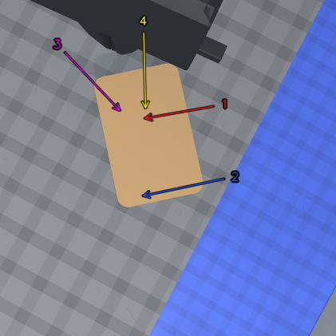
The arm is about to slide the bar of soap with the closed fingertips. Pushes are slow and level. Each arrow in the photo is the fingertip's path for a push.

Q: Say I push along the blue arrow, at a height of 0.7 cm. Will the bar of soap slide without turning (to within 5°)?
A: No.
